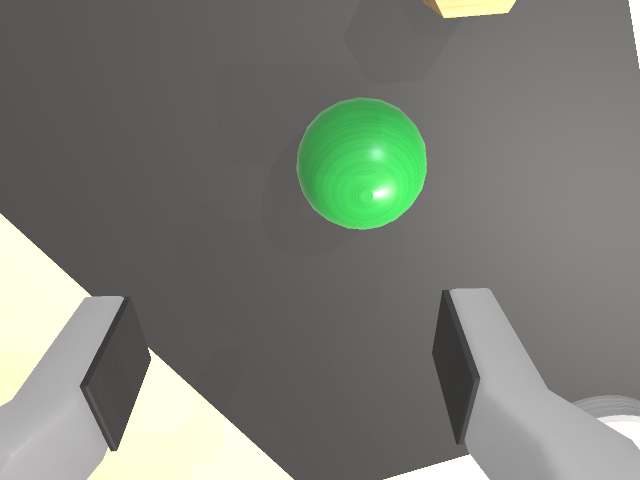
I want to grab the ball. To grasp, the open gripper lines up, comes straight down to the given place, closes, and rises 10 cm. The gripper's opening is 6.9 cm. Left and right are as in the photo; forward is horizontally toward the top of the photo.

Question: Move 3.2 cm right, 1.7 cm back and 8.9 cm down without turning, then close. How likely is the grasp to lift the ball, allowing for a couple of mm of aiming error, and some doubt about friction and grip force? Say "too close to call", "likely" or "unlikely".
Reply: unlikely

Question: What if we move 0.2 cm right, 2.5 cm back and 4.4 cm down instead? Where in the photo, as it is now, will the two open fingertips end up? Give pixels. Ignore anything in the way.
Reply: [203, 290] and [405, 285]

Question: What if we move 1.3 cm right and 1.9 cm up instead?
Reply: [176, 397] and [520, 390]

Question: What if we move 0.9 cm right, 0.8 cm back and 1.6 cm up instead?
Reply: [167, 405] and [486, 399]
